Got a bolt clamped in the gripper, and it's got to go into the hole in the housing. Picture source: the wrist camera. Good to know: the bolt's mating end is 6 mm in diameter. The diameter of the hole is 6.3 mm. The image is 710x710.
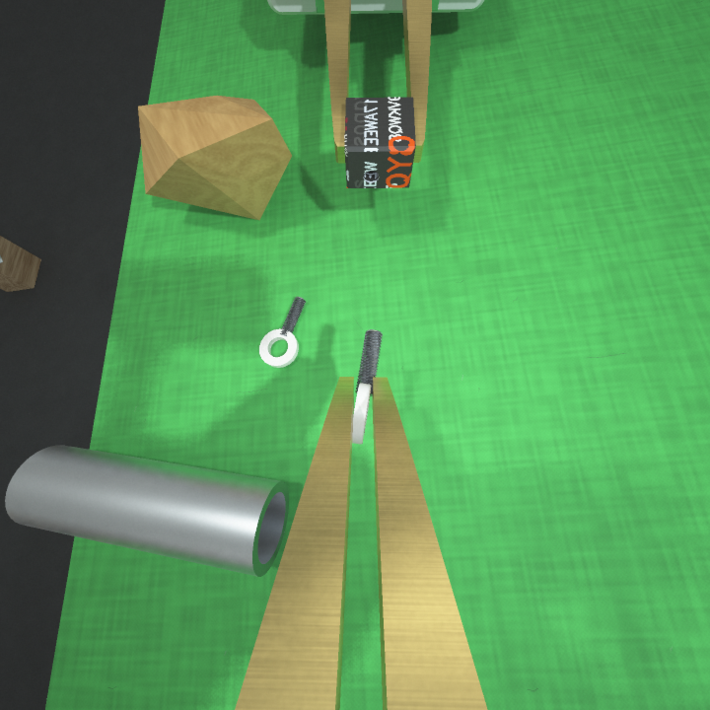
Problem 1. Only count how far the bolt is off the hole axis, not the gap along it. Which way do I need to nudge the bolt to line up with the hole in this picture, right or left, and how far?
Left, 1 mm

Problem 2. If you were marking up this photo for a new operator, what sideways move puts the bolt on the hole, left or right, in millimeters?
Left, 1 mm

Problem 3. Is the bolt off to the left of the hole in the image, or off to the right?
It's off to the right.

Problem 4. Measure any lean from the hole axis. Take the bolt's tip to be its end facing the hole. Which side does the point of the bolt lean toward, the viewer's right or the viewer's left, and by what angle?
The viewer's right, 9°

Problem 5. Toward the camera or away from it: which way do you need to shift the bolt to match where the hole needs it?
Away

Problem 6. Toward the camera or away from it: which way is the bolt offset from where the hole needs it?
Toward

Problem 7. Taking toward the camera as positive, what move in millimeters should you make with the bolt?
-3 mm
